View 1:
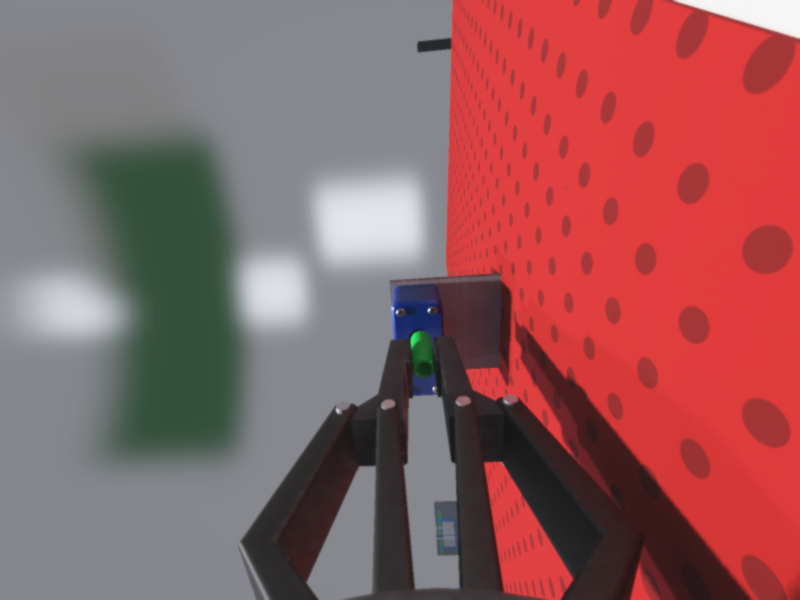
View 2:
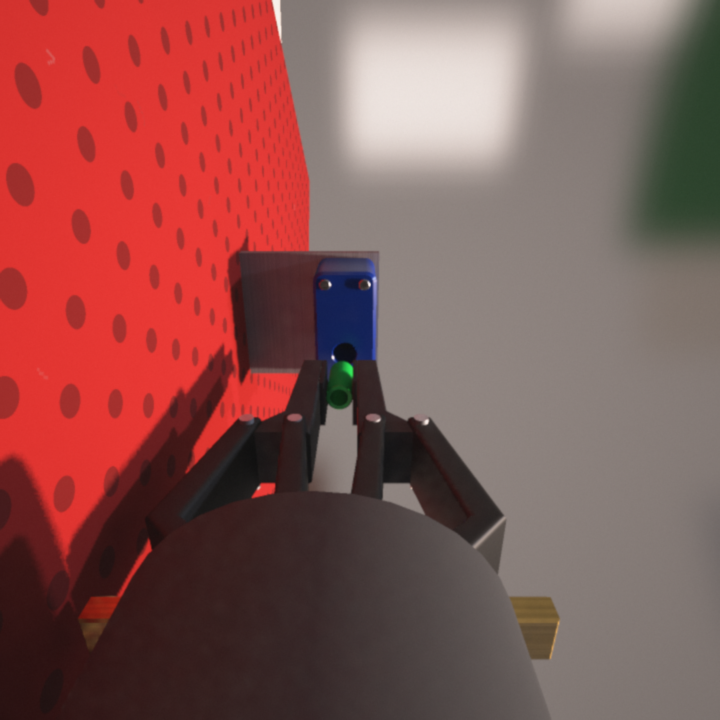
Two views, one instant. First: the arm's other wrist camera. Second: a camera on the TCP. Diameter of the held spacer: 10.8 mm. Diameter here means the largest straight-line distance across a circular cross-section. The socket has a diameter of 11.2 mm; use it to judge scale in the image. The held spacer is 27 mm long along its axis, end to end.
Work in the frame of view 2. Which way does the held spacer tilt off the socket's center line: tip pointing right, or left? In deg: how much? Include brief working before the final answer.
Tip at (341, 372)
20 mm back along its center line: (339, 390)
If it were straight, that would be at (340, 392)
The difference has a component of 0.6 px left
At about 2.41 px/mm, that's 0.6 / 2.41 = 0.2 mm
Its back end leans asin(0.2 / 20) = 1° that way, so its tip points right
Final answer: Right, 1°
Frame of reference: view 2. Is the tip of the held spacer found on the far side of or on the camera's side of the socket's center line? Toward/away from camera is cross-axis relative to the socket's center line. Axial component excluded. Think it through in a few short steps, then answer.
View 2: tip at (341, 372), socket at (344, 354)
View 1: tip at (421, 340), socket at (419, 338)
Let g be the gap along the axis, d the offset away from view 2's camera, and s the offset to the right in view 2
s ≈ -0.6 mm
In view 2 it looks 8.4 mm out along the axis: 0.38 g + 0.93 d = 8.4
In view 1 it looks 0.7 mm out along the axis: 0.44 g - 0.9 d - 0.06 s = 0.7
Solving: g = 10.9 mm, d = 4.6 mm
Final answer: Far side
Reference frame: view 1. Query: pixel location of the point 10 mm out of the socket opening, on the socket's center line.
(419, 347)
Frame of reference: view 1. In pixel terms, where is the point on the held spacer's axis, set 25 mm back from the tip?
(423, 366)
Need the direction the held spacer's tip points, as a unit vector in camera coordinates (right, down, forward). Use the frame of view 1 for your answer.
[0.02, -0.37, 0.93]
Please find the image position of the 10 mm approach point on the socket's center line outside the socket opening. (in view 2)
(343, 362)
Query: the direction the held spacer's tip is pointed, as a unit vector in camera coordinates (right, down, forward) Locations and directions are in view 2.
[0.01, -0.36, 0.93]
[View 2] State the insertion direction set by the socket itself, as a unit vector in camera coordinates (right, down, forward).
[0.00, -0.40, 0.92]
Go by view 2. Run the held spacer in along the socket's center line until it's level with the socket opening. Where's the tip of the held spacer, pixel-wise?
(342, 363)
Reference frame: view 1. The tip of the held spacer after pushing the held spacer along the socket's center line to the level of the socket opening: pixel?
(420, 331)
